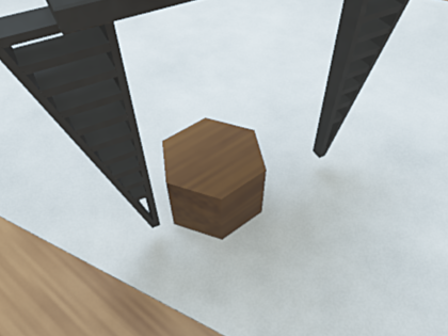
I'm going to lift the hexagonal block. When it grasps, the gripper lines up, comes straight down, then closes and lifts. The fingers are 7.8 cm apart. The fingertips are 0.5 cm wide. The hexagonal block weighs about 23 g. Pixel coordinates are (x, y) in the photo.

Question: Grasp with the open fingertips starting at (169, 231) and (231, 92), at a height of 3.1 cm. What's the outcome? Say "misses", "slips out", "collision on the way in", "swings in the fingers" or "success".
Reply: misses
